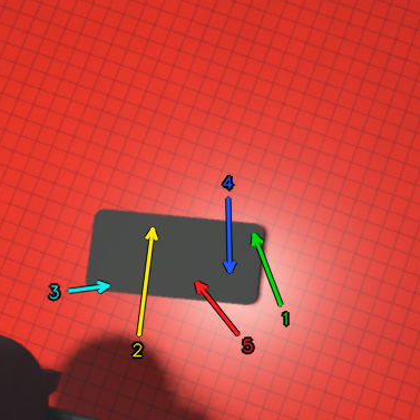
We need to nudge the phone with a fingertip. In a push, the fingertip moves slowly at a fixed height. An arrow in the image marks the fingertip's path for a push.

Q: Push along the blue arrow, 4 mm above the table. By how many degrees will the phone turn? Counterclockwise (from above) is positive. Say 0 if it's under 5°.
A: -30
